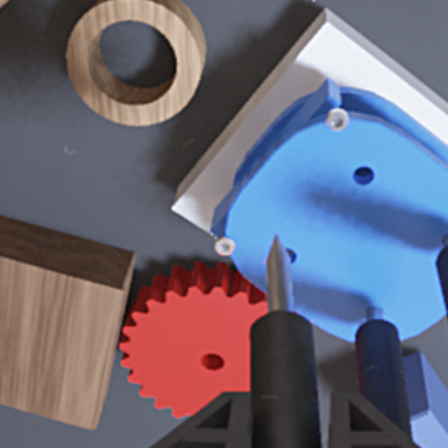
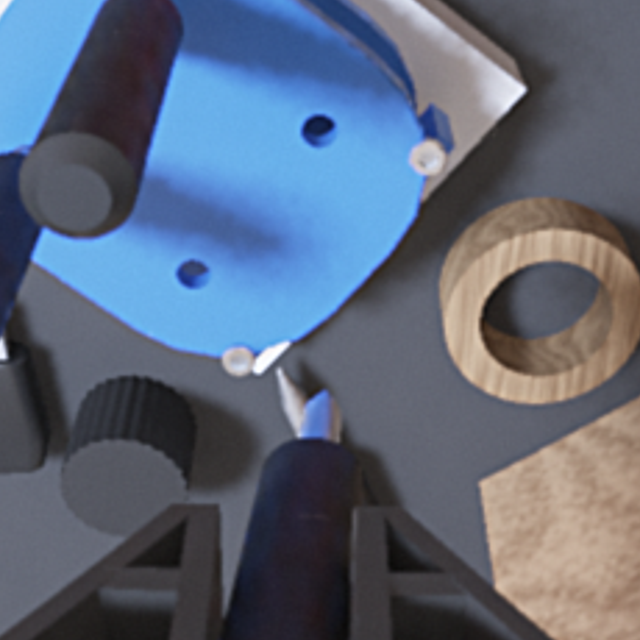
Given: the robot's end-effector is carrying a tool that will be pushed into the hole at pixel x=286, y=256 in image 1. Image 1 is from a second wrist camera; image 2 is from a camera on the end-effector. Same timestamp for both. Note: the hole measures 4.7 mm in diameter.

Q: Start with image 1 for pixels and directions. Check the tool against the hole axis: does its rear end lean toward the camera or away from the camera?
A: away
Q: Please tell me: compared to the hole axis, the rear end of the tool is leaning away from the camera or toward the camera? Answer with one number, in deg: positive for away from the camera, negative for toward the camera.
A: 11
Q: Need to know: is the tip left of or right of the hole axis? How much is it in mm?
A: left, 2 mm
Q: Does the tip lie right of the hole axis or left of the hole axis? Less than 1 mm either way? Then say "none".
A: left
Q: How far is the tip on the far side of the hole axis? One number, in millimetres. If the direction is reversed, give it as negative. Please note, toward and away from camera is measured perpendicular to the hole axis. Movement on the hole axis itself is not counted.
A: -22
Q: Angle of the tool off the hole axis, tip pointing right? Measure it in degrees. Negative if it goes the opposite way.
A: -4
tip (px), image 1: x=276, y=234
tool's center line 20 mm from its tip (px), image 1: x=280, y=319
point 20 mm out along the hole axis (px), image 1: x=283, y=312
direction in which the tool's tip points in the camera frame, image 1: [-0.01, -0.64, 0.77]
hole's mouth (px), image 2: x=319, y=131
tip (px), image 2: x=325, y=392
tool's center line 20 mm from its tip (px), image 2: x=313, y=471
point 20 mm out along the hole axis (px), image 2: x=319, y=204
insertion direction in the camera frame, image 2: [0.07, -0.41, 0.91]
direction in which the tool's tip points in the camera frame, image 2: [0.14, -0.22, 0.97]
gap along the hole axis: 25 mm
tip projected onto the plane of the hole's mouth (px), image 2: x=325, y=283
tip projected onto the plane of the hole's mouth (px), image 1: x=280, y=170
